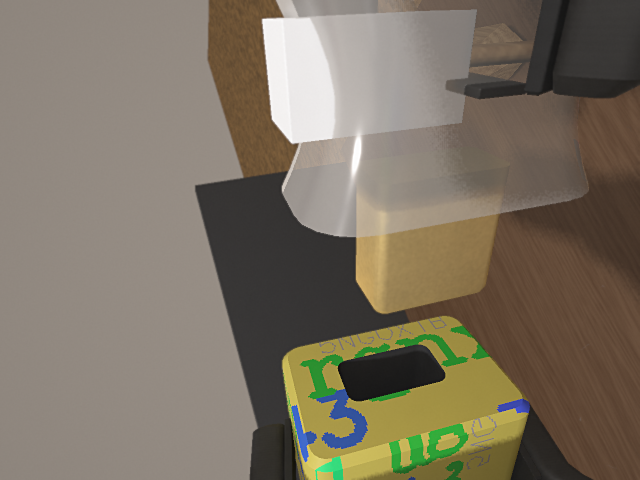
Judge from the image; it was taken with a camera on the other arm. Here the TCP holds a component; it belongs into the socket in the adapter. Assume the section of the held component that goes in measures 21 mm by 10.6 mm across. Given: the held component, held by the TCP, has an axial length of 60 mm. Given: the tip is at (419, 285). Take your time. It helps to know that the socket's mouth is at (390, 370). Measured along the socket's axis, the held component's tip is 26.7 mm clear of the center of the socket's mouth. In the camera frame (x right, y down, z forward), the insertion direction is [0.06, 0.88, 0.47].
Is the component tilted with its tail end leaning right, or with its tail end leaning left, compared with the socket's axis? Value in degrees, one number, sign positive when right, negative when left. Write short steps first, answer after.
Tip at (419, 285)
30 mm back along its center line: (436, 112)
If it were straight, that would be at (431, 111)
The difference has a component of 5.3 px right
At about 7.35 px/mm, that's 5.3 / 7.35 = 0.7 mm
Its tail end leans asin(0.7 / 30) = 1° that way, so its tip points left
So: +1

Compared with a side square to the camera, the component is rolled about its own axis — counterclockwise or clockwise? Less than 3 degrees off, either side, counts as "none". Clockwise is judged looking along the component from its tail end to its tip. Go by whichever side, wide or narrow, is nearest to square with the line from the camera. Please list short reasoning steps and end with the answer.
Across its tip, its midline runs from (366, 297) to (468, 275)
Square to the camera, that would run from (363, 278) to (479, 293)
So it's rolled about 32° counterclockwise
So: counterclockwise

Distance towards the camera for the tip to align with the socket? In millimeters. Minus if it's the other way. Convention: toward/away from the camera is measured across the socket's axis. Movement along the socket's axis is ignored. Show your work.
Tip at (419, 285), socket at (390, 370)
Gap along the axis ≈ 26.7 mm
Pushed straight in, it lands at (411, 391)
Its miss has a component of 18.1 px closer to the camera
Scale that way ≈ 3.59 px/mm
Offset = 18.1 / 3.59 = 5.0 mm
So: -5.0

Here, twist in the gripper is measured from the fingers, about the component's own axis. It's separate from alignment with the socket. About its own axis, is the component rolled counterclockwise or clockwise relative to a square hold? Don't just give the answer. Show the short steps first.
Across its tip, its midline runs from (366, 297) to (468, 275)
Square in the fingers, that would run from (382, 311) to (450, 263)
So it's rolled about 26° clockwise
So: clockwise

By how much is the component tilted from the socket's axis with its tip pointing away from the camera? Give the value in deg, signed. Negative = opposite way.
+1

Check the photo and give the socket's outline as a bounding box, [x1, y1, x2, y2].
[335, 342, 450, 404]

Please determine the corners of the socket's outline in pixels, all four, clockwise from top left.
(335, 362), (424, 342), (450, 379), (350, 404)

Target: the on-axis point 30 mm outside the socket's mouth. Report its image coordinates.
(394, 254)

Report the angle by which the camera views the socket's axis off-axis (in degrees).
44
